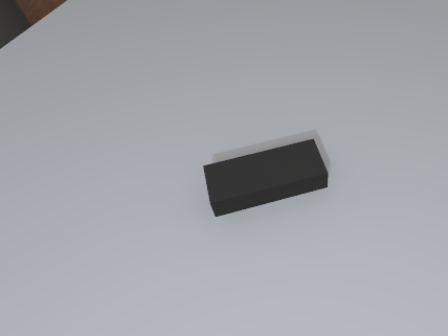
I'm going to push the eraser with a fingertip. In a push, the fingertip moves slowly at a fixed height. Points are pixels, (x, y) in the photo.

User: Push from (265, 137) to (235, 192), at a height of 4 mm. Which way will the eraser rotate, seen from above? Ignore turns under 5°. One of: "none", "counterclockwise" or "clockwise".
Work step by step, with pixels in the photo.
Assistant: In the photo, it goes mostly down.
The center of mass is at (266, 176).
The push's line passes left of the center of mass.
Pushing down, left of the center of mass, turns it counterclockwise.
Answer: counterclockwise
